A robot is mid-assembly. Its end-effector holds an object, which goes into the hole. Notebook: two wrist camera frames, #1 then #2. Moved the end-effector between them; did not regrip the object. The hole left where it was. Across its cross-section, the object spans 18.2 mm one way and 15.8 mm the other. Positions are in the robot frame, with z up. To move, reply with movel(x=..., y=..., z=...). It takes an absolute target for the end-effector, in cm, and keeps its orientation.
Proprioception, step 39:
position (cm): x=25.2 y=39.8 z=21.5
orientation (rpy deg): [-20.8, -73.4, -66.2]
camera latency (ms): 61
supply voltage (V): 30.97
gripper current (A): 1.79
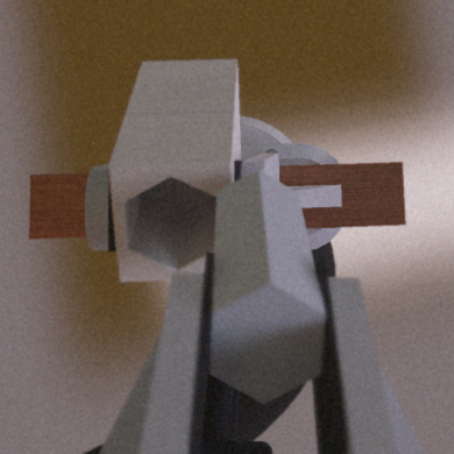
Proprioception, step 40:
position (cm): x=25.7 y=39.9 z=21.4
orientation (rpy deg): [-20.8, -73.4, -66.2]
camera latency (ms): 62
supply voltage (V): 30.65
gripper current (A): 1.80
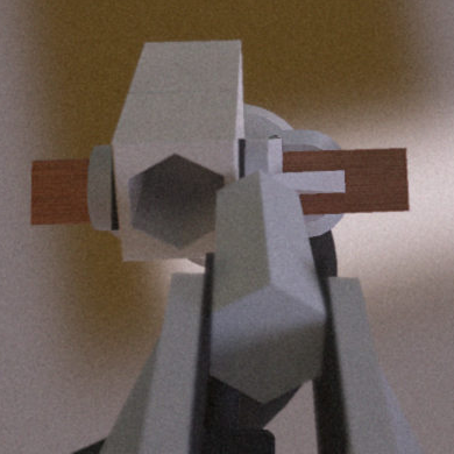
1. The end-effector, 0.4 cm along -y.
movel(x=25.7, y=39.5, z=21.4)
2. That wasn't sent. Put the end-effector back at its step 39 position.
movel(x=25.2, y=39.8, z=21.5)
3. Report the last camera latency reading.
62 ms
